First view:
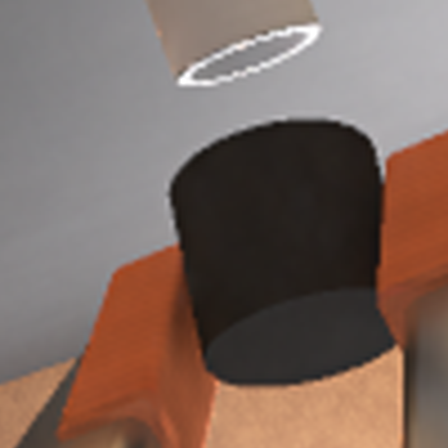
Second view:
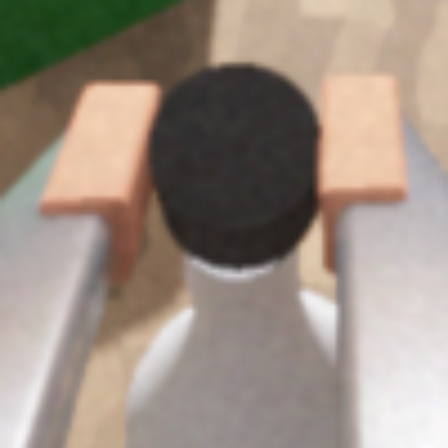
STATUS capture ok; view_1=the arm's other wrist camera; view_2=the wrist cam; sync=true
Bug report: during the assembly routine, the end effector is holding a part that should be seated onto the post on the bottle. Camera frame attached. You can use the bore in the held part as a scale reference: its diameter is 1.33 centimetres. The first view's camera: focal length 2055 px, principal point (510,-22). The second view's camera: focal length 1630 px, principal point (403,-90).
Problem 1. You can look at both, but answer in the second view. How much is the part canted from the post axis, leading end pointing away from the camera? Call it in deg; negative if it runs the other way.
20
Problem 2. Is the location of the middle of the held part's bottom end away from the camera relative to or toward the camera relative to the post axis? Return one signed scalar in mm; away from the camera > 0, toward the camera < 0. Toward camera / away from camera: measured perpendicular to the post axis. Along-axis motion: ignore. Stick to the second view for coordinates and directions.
-2.8
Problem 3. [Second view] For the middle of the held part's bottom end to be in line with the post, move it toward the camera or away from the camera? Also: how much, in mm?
away, 2.8 mm
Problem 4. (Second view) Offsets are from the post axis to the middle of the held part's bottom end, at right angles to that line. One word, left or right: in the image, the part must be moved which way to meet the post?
left
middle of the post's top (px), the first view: (249,57)
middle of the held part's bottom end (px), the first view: (272,171)
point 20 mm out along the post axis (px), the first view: (335,285)
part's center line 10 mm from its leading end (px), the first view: (298,283)
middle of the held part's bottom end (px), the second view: (241,193)
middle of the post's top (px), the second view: (239,230)
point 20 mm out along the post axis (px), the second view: (225,107)
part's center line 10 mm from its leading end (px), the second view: (237,160)
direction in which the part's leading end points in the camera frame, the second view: [-0.05, 0.47, 0.88]
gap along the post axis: 9.9 mm
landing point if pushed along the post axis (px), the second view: (247,251)
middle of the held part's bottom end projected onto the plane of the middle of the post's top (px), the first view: (229,57)
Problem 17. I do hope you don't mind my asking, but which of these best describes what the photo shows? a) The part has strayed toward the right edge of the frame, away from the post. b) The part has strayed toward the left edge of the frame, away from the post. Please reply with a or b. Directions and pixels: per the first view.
b
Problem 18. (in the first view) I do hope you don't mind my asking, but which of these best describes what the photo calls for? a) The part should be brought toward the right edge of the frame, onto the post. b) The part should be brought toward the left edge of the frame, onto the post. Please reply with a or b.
a
